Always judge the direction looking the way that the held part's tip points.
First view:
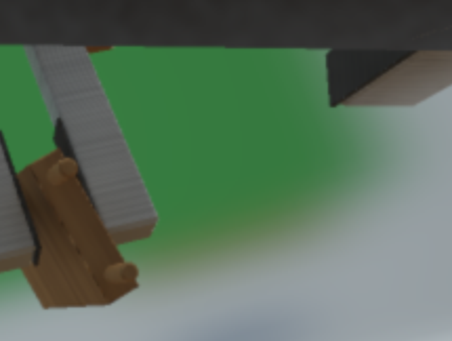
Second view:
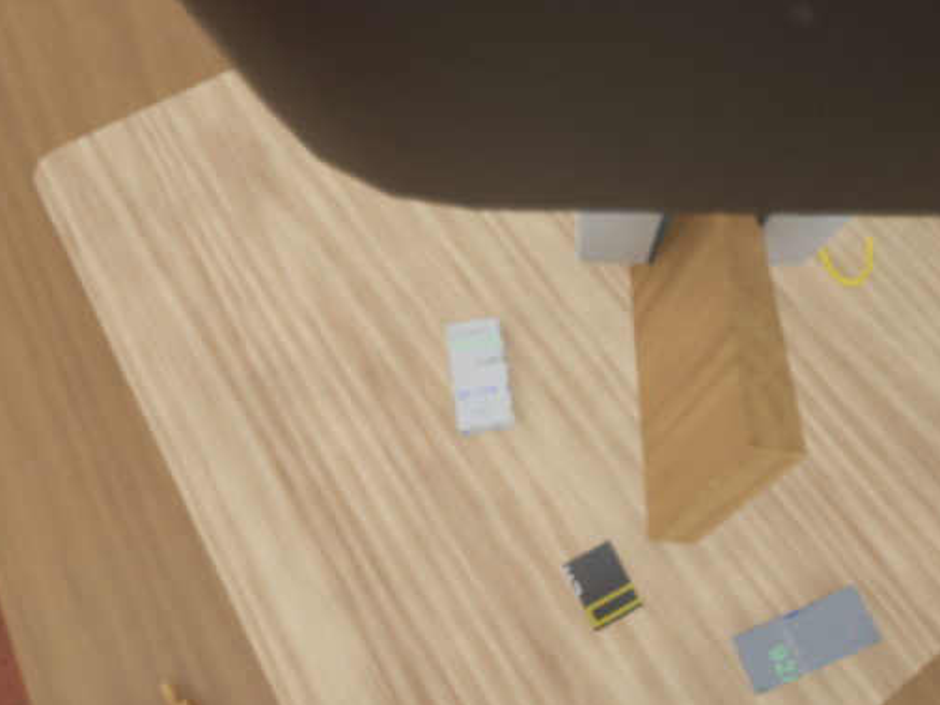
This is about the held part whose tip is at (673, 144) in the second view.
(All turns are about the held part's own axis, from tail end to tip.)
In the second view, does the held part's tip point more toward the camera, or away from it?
away
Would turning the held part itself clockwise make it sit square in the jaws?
no
